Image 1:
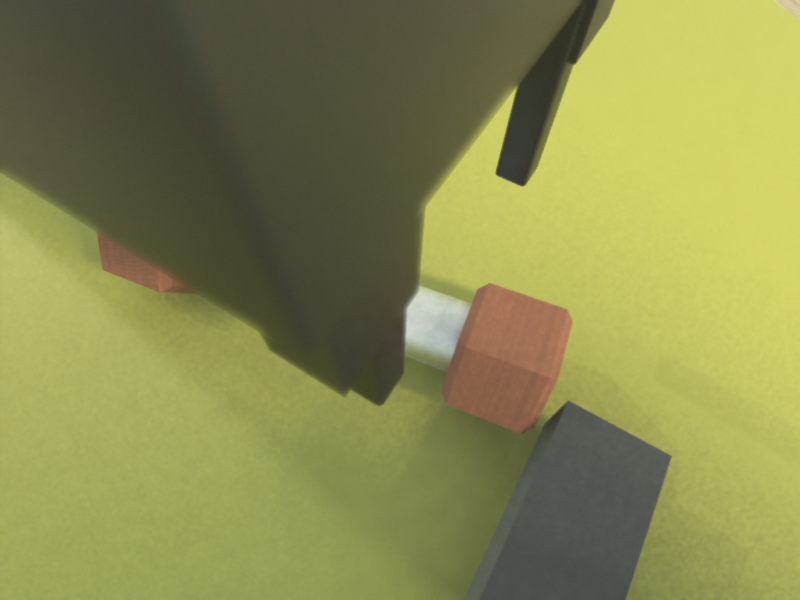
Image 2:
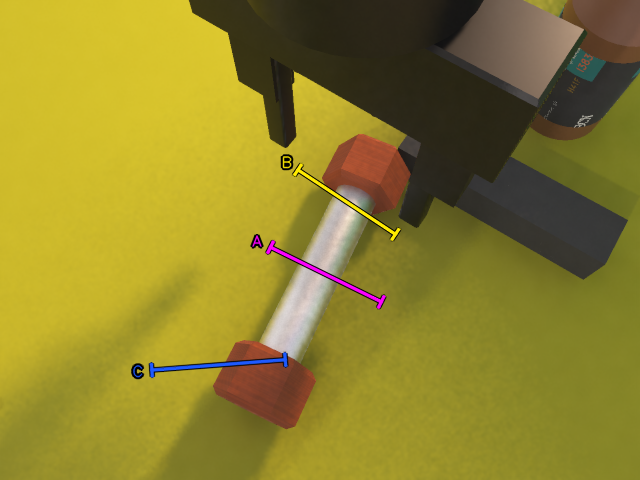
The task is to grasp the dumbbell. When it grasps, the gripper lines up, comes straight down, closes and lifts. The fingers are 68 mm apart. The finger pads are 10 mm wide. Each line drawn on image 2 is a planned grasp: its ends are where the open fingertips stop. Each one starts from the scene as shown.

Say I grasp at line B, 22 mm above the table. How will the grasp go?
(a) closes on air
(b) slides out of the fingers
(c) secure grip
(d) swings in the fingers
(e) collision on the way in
b

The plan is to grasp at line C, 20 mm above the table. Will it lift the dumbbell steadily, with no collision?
No.

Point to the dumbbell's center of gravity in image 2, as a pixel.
[319, 272]
